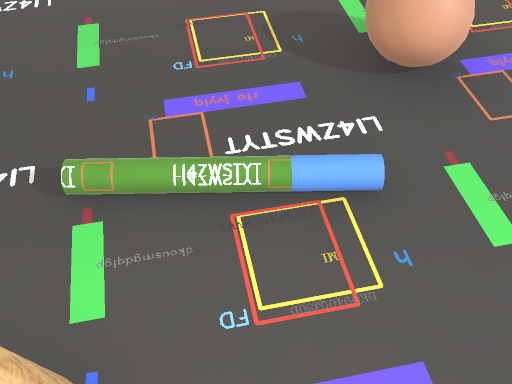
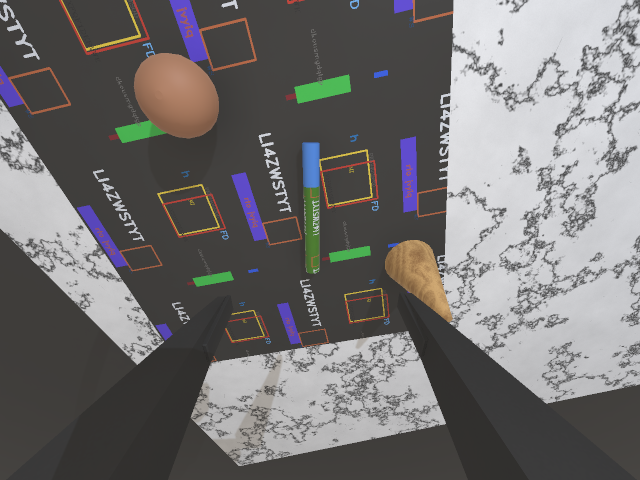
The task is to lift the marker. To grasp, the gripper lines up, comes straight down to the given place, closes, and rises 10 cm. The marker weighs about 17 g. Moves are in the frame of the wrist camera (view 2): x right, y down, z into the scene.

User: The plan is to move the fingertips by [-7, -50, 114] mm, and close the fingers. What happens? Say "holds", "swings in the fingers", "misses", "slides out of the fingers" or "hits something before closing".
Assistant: misses

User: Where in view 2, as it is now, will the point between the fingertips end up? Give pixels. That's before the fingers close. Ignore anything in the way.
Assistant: [310, 221]

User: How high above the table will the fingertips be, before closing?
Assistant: 27 mm
